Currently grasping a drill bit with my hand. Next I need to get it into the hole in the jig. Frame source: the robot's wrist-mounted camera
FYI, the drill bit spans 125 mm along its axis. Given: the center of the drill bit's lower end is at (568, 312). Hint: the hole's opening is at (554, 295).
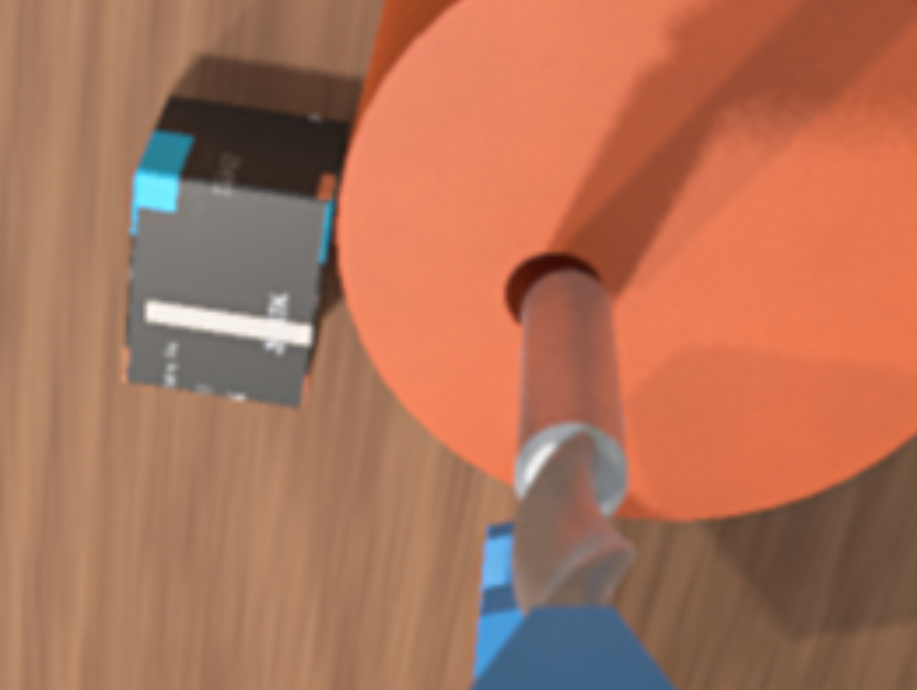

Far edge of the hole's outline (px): (554, 337)
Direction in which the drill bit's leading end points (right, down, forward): [-0.01, -0.36, 0.93]
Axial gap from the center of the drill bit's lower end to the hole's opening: 4.1 mm
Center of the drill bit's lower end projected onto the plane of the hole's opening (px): (568, 296)

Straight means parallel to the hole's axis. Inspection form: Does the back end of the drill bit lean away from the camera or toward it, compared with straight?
The back end leans 14° toward the camera.

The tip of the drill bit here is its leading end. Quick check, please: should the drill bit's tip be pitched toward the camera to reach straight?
Yes

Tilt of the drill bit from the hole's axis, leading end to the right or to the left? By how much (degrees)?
0°

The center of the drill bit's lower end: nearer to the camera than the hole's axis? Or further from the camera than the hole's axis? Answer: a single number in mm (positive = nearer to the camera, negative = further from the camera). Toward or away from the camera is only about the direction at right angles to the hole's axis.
-0.1
